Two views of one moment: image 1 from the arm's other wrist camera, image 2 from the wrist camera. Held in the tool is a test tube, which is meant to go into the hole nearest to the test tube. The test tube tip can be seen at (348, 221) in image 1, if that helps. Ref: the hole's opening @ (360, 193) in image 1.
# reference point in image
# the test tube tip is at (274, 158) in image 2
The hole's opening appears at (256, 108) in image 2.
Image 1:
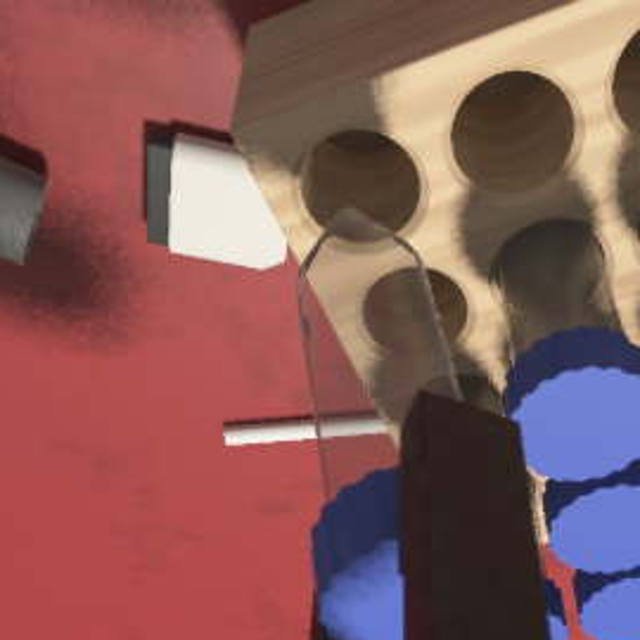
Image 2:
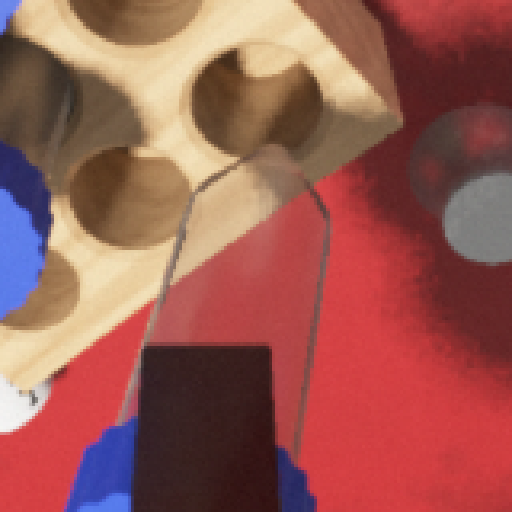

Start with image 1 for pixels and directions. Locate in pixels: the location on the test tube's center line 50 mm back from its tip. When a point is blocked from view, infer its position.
(381, 379)
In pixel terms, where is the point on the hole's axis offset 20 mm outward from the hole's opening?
(360, 243)
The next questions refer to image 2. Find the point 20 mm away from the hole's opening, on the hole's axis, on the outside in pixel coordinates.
(255, 157)
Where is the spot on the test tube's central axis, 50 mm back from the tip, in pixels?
(235, 323)
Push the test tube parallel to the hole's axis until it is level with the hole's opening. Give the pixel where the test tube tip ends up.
(273, 118)
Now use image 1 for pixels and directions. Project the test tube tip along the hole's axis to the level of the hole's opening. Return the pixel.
(349, 179)
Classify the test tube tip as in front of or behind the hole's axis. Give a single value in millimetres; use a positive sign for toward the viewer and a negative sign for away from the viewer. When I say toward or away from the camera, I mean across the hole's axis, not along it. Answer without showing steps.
3
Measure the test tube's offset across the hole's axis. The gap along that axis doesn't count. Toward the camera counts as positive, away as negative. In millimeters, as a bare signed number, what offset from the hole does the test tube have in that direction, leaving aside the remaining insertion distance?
3
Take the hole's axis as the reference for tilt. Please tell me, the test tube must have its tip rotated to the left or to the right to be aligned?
To the right.
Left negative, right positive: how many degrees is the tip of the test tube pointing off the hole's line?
-7.5°
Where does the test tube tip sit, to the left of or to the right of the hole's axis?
Left
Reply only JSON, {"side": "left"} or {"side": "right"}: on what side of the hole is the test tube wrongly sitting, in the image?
{"side": "left"}
